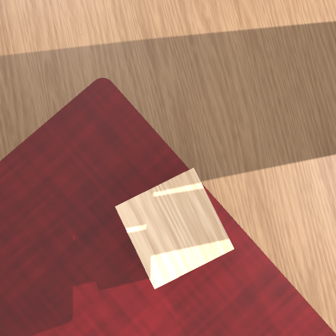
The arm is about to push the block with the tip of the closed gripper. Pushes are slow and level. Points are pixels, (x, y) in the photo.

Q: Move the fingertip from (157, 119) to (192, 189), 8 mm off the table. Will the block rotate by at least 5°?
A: Yes
